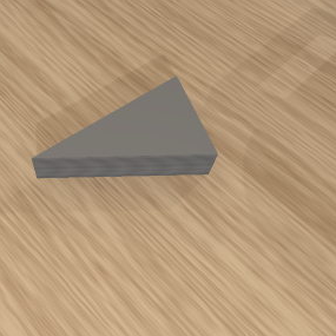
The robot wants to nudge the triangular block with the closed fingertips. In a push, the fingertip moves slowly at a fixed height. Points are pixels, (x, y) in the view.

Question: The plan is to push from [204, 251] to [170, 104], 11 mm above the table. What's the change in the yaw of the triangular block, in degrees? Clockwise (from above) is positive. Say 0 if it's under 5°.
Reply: -58
